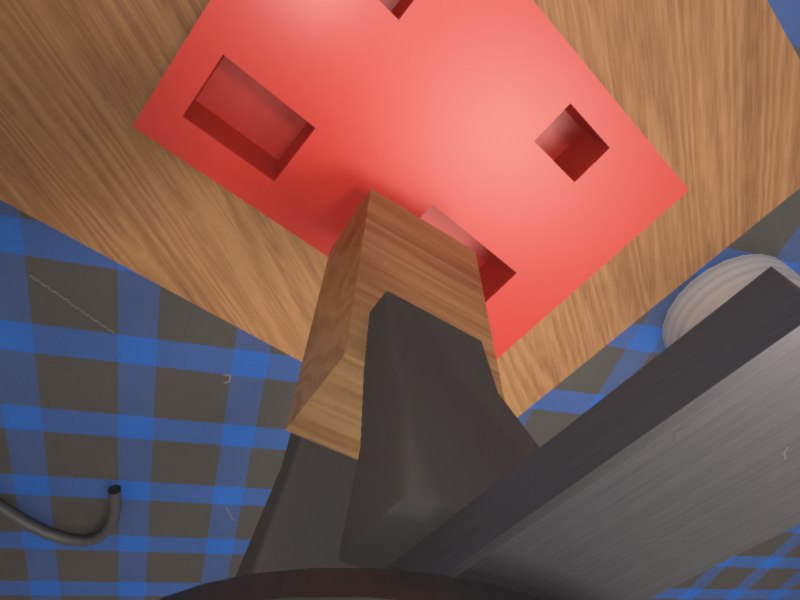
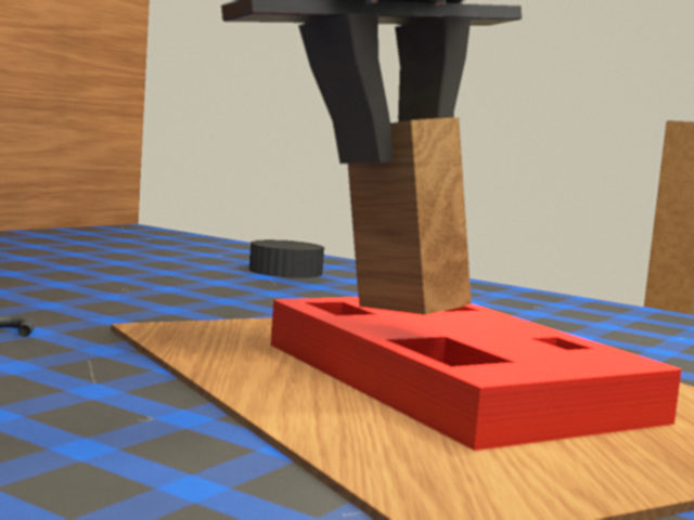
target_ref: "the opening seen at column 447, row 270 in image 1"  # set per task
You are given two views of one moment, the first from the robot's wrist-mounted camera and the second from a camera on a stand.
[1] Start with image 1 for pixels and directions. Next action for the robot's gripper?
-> Tilt the held rectangular peg's tail end 9° right, pivoting on its tip. Roll it 9° clockwise, as seen from its tail end. Move the held rectangular peg 12 mm right and 20 mm farther from the camera. Then guide it straight in.
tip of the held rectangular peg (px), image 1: [402, 250]
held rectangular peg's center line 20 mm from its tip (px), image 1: [401, 287]
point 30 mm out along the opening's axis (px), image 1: [468, 319]
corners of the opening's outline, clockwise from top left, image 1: [432, 204], [516, 272], [460, 326], [374, 267]
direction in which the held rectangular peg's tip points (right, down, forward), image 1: [0.02, -0.58, 0.81]
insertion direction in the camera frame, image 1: [-0.14, -0.55, 0.83]
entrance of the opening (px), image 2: [448, 350]
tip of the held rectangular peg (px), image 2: [414, 305]
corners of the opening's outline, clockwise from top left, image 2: [383, 339], [445, 336], [516, 362], [451, 367]
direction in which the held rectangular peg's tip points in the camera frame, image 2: [0.08, 0.99, 0.12]
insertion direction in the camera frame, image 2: [-0.08, 0.99, 0.13]
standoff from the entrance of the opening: 12 mm
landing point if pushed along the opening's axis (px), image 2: [411, 336]
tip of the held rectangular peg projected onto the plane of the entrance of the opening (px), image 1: [397, 233]
